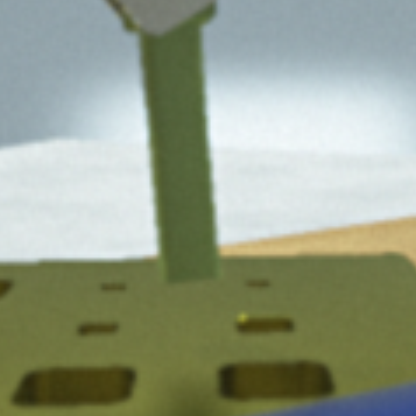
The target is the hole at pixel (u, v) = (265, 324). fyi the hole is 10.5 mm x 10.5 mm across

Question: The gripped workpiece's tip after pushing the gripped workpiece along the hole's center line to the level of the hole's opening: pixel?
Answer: (192, 341)
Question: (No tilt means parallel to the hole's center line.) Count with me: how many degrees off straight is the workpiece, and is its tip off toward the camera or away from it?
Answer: 7 degrees, toward the camera.
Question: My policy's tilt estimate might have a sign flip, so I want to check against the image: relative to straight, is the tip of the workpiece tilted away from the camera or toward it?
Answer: The tip is tilted toward the camera.
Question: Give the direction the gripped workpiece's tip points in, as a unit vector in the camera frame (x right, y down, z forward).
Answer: [0.07, 0.99, 0.13]
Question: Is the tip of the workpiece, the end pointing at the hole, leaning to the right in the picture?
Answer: Yes
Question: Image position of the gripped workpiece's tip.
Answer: (190, 278)
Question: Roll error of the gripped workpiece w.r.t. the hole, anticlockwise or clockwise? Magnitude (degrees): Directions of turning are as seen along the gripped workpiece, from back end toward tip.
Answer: Unclear from this view: somewhere between 7° anticlockwise and 36° anticlockwise. I'd look again from closer, or from another side.
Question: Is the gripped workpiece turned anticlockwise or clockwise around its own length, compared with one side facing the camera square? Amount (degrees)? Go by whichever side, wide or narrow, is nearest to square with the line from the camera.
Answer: Can't tell exactly from this view: probably between 0° and 30° anticlockwise. A closer look or another angle would help.
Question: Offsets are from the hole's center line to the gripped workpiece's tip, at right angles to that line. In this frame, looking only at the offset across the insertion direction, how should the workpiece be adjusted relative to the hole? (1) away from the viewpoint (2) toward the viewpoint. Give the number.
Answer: 1
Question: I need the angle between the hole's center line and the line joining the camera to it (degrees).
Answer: 74
